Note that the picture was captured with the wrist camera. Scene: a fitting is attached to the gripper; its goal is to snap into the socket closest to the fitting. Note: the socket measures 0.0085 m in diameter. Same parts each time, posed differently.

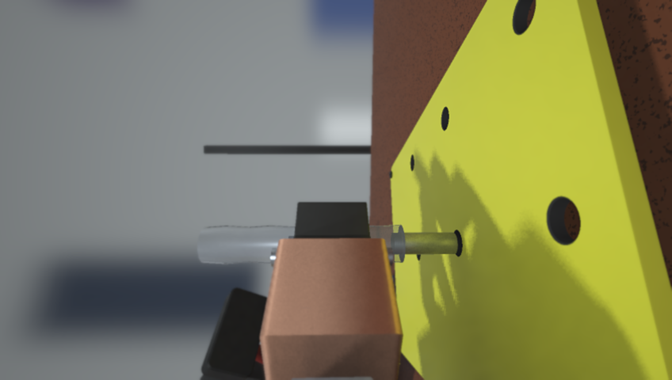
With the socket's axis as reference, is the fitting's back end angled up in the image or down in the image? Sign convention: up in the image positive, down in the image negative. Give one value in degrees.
0
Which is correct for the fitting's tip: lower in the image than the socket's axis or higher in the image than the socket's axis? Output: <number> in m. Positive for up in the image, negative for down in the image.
0.0000
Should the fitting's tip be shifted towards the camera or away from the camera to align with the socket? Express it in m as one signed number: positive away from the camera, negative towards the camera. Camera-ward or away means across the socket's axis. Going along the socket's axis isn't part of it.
0.0000
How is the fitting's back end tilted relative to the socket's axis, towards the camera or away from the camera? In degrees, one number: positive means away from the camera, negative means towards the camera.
0
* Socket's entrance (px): [457, 243]
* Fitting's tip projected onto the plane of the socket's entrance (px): [457, 243]

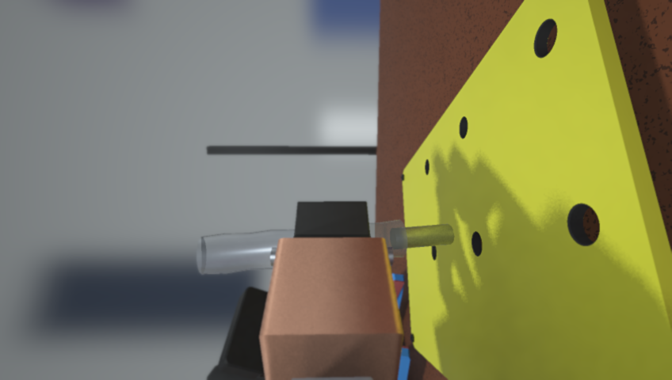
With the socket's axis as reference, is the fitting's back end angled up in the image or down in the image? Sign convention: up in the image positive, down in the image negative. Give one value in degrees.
-4
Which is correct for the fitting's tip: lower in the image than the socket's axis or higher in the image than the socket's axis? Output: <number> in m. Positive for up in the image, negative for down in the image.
0.0036
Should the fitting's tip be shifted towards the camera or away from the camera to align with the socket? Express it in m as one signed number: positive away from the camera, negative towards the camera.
0.0038
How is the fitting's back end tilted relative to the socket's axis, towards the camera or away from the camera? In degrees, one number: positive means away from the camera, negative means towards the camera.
-7
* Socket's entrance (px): [476, 243]
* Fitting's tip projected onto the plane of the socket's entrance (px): [480, 233]

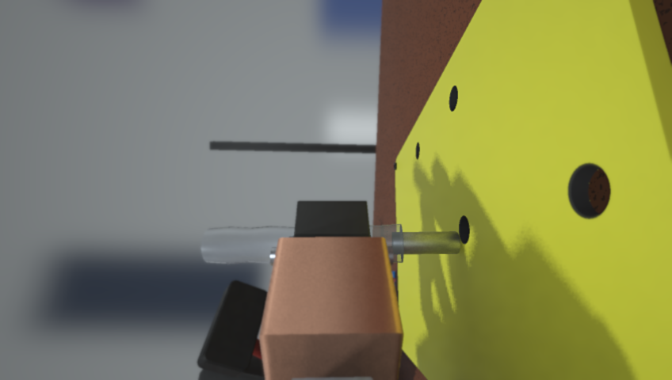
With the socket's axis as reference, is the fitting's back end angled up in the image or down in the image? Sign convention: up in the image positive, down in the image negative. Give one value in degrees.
-2
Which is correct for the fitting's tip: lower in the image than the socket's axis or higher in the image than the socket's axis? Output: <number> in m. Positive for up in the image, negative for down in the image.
-0.0042
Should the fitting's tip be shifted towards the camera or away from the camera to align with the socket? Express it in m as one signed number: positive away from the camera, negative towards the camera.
-0.0041
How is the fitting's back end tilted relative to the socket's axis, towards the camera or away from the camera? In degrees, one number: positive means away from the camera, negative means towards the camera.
5
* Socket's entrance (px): [464, 229]
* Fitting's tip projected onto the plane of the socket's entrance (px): [459, 242]

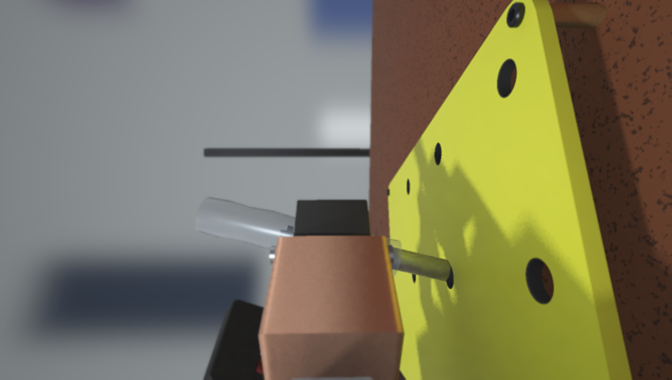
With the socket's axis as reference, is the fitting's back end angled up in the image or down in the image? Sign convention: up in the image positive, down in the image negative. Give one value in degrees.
13
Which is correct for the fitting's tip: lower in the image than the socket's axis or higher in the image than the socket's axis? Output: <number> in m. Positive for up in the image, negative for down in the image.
0.0019
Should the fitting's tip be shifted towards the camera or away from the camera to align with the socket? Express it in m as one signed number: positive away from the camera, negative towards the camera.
0.0053
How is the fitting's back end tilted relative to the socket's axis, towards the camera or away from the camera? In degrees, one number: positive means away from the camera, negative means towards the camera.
-6
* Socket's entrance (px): [449, 275]
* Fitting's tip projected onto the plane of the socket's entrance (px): [453, 270]
